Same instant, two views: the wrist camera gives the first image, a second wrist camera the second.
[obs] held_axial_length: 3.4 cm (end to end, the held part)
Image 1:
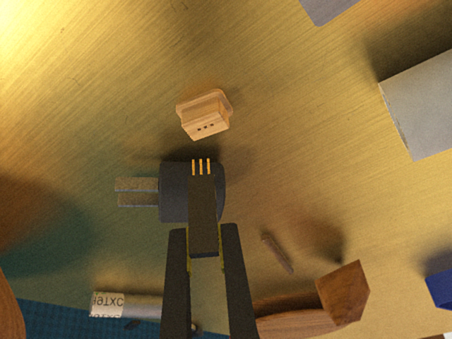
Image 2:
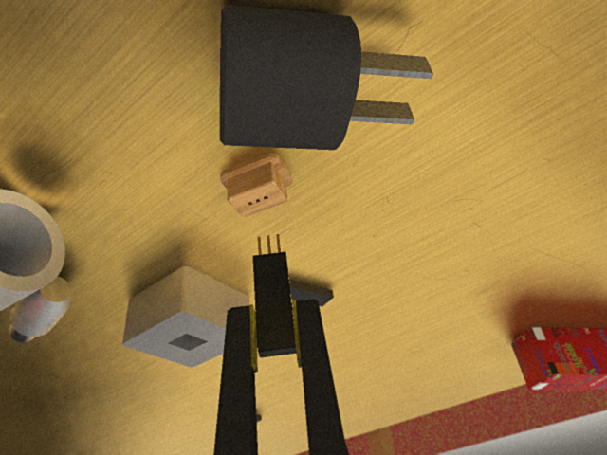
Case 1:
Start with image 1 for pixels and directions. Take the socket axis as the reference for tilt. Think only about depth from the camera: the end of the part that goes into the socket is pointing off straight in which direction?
Toward the camera
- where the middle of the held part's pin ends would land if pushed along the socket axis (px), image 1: (199, 129)
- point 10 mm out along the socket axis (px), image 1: (207, 148)

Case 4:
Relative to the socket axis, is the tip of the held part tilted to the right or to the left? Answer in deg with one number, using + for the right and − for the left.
+1
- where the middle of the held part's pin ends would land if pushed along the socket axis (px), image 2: (266, 197)
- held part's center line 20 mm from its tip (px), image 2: (273, 299)
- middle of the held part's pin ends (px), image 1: (200, 159)
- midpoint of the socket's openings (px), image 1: (205, 127)
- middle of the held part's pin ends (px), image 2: (268, 236)
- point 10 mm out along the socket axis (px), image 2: (259, 228)

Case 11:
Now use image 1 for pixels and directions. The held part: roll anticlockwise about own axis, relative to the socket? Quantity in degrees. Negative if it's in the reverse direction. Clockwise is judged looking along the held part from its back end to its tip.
-21
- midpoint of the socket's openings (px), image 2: (257, 200)

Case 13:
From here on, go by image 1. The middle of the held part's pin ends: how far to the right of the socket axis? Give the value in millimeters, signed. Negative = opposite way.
-2

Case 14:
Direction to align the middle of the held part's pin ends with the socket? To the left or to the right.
right
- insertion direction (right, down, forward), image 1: [-0.08, -0.80, 0.59]
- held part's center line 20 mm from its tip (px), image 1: (202, 212)
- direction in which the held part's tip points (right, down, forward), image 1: [-0.07, -0.83, 0.55]

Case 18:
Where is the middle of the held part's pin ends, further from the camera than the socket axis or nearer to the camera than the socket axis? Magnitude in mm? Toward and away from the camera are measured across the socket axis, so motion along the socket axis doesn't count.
1 mm further

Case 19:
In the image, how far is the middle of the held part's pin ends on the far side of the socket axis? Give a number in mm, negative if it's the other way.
+1

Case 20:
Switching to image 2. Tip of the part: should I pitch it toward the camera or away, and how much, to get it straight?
Toward, 3°

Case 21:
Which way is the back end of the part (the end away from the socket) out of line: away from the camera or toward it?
Toward it

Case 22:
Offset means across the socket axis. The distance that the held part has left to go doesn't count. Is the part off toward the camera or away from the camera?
toward the camera
